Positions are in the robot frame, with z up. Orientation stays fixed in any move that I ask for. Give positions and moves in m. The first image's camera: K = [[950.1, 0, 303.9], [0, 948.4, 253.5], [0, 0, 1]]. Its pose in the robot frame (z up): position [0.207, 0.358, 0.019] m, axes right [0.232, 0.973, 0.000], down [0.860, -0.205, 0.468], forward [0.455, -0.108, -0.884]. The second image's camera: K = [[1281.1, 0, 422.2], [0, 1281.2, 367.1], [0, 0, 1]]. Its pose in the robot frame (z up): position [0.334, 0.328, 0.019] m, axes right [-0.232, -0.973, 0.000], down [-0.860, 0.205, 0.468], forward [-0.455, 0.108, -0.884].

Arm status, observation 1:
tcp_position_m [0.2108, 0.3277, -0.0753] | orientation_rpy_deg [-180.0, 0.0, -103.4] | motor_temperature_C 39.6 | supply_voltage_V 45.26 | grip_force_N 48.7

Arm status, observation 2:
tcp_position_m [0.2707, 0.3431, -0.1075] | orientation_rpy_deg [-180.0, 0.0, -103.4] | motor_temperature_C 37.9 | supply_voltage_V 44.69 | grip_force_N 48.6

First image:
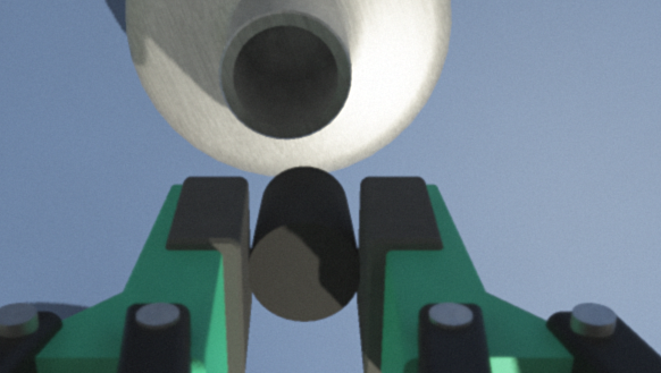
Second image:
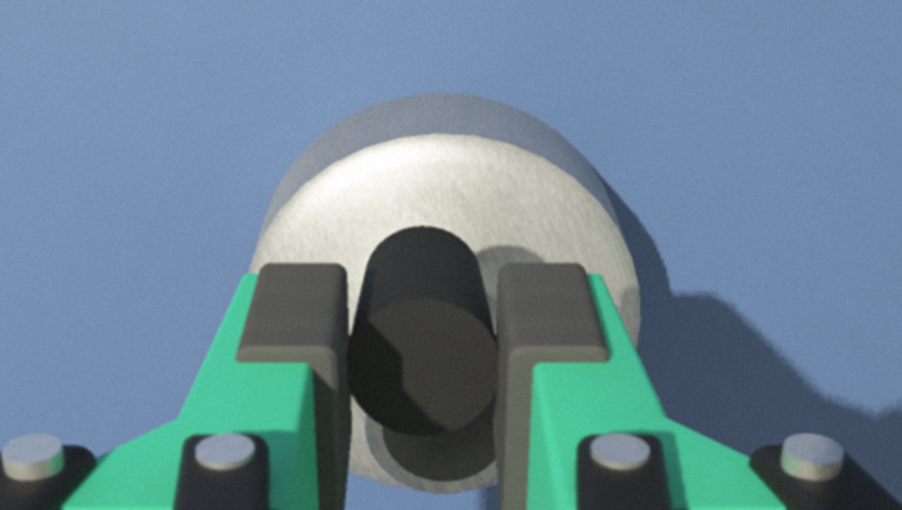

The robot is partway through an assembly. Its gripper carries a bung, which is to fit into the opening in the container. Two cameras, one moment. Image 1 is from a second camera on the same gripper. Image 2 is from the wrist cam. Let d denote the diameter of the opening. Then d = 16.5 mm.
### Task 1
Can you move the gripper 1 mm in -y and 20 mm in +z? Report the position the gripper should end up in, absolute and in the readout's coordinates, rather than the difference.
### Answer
[0.2707, 0.3421, -0.0875]

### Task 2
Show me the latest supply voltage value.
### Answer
44.69 V
